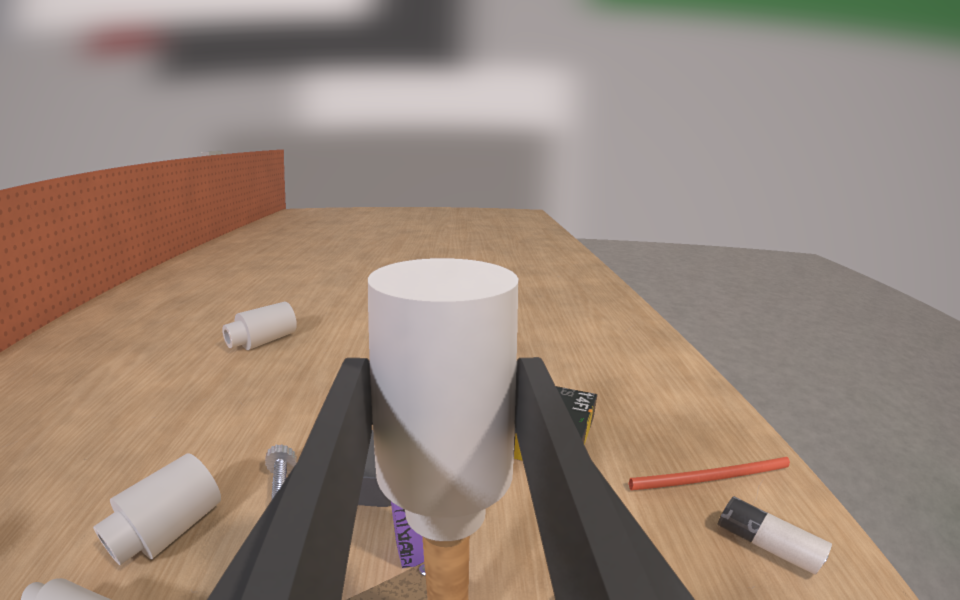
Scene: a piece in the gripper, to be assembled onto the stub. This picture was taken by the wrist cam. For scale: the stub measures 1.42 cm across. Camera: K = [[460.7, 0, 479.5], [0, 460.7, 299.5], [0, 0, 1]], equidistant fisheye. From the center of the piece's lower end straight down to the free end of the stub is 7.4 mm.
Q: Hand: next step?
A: It's lined up and straight, so slide it straight on.
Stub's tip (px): (445, 529)
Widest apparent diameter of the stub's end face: 48 px
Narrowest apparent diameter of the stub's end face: 34 px
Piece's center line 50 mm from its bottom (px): (443, 358)
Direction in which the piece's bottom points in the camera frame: [-0.03, 0.94, 0.33]
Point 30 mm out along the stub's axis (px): (444, 452)
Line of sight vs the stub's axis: 42.3°
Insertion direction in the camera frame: [-0.03, 0.94, 0.33]
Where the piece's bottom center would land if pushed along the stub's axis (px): (445, 529)
